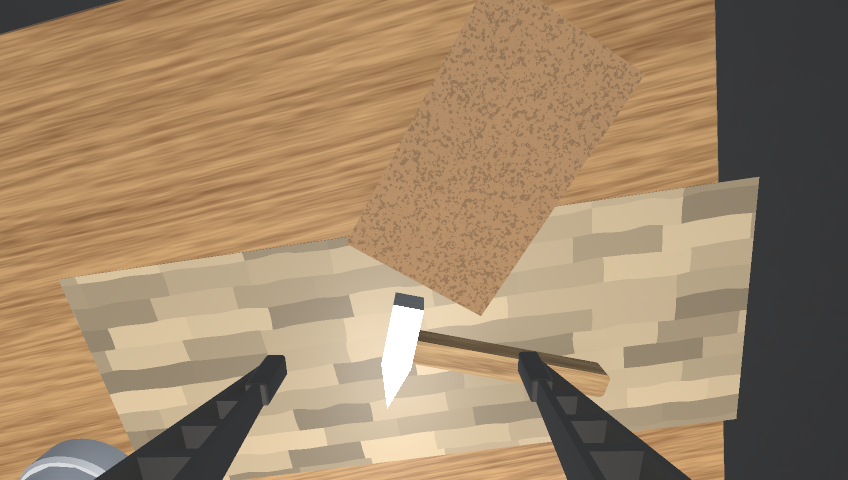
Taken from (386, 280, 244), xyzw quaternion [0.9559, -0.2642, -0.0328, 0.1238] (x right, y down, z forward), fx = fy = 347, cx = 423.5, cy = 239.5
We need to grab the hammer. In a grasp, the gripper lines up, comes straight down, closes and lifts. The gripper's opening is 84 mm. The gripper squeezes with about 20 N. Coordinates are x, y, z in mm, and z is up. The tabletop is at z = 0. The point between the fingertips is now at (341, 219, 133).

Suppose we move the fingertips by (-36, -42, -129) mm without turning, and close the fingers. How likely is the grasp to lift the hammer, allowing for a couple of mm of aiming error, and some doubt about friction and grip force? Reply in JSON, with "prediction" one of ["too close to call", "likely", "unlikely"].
{"prediction": "likely"}

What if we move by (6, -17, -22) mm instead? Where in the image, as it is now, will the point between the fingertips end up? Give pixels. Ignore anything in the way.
(437, 356)

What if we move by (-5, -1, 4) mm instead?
(391, 376)
